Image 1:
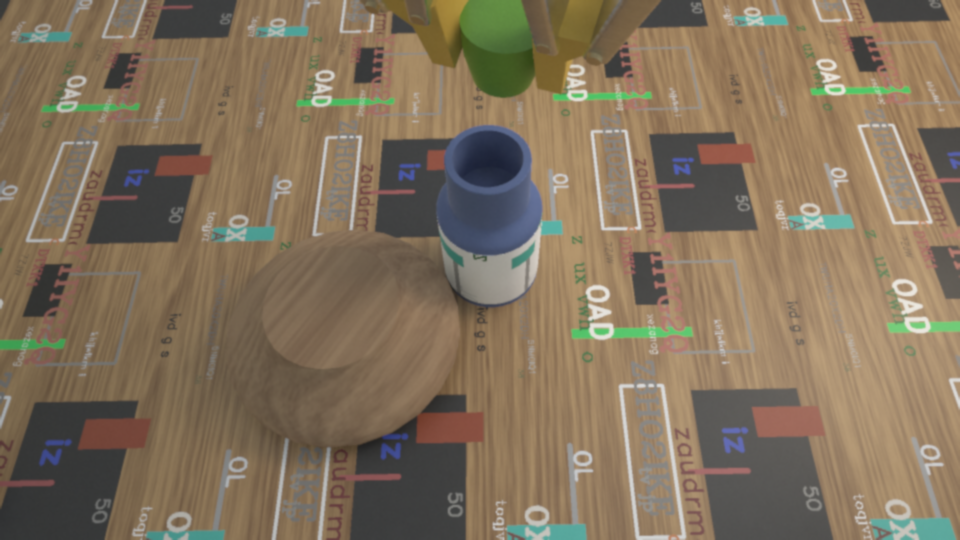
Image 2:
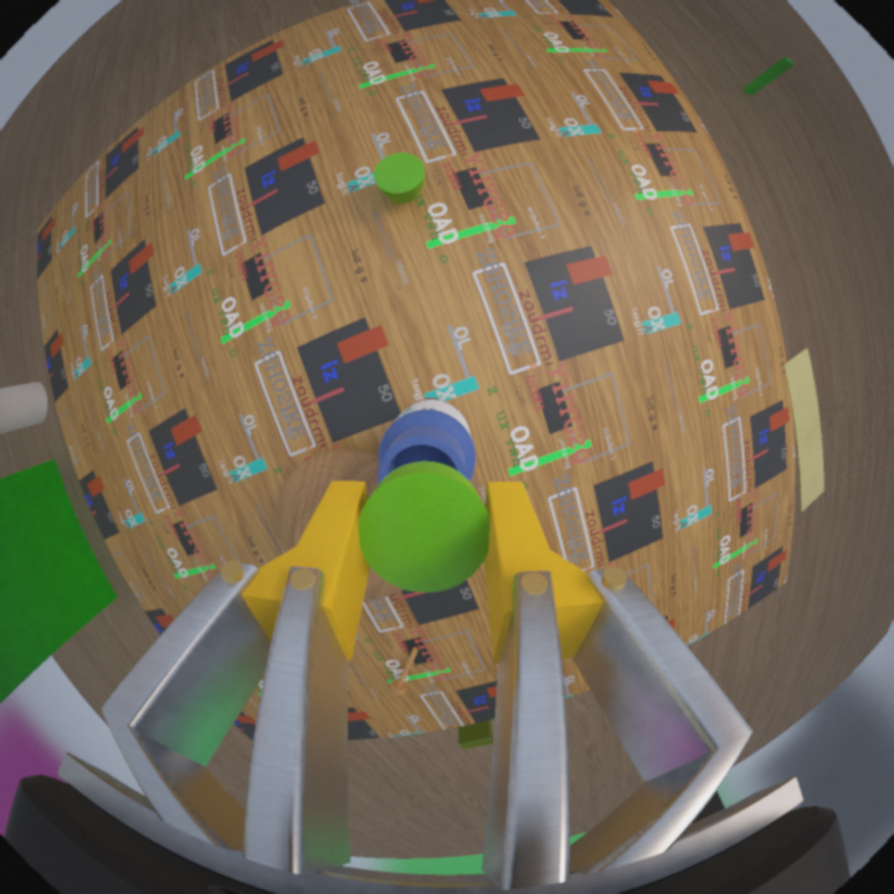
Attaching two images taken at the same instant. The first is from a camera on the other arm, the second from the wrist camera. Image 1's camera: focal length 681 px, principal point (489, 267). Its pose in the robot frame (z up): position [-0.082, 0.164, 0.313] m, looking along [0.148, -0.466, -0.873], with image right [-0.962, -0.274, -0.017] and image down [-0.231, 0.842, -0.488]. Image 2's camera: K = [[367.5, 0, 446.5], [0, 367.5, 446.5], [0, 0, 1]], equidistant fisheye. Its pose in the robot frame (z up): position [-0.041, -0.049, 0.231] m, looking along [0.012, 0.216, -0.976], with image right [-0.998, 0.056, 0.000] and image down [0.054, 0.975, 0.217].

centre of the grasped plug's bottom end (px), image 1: (502, 74)
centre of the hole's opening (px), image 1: (487, 158)
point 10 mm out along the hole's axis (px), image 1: (487, 142)
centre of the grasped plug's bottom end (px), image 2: (426, 498)
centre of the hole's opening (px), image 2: (422, 480)
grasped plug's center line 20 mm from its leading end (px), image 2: (424, 528)
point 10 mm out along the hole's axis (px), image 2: (420, 488)
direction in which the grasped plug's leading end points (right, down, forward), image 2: [-0.04, -0.22, 0.98]
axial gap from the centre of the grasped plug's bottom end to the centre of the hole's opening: 40.8 mm
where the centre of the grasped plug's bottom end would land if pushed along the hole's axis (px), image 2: (431, 462)
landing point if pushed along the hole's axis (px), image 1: (502, 146)
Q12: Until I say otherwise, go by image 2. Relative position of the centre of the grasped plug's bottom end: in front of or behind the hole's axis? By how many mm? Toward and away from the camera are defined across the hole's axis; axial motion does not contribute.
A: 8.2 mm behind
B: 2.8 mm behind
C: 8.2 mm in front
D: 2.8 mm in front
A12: C
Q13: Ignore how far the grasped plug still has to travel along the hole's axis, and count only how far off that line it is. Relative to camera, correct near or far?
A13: Far
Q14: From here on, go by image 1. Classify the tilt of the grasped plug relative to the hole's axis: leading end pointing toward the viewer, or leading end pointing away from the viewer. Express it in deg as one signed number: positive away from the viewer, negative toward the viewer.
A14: +1
